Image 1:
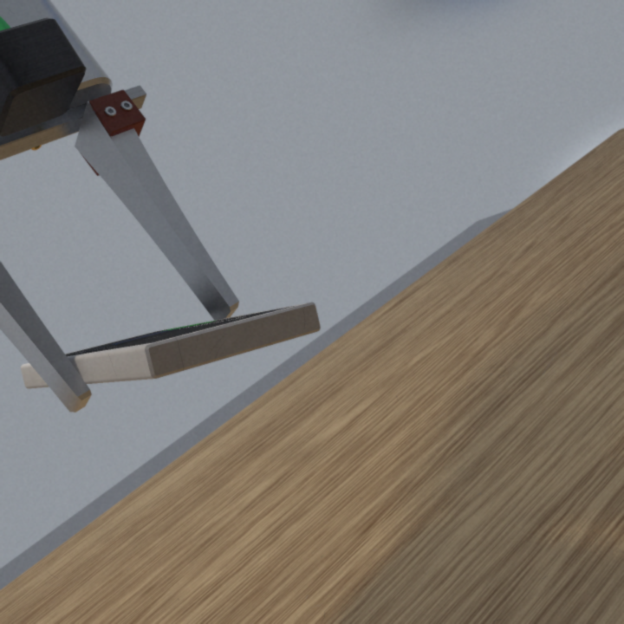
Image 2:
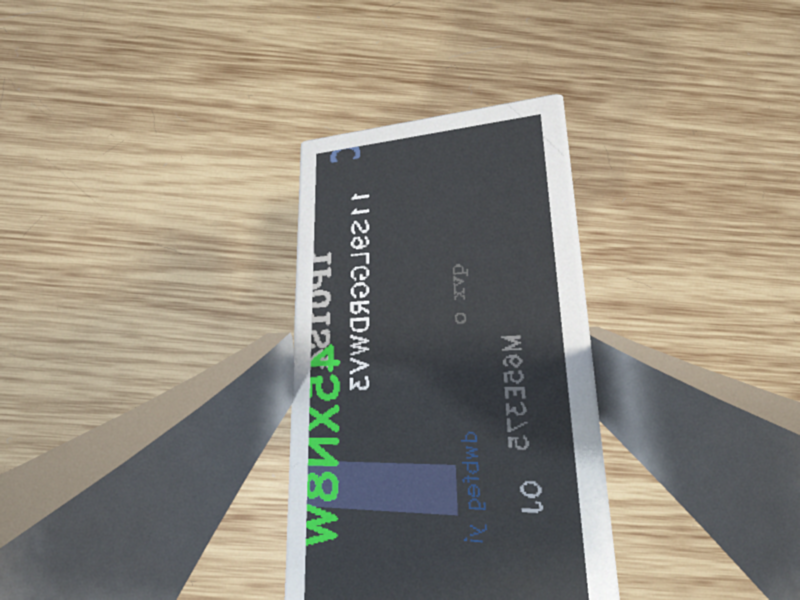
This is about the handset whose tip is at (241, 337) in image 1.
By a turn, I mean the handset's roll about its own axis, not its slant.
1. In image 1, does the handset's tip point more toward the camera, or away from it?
toward
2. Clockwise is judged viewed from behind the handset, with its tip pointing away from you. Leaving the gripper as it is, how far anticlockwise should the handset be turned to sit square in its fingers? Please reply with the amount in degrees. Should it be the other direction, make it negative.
-15
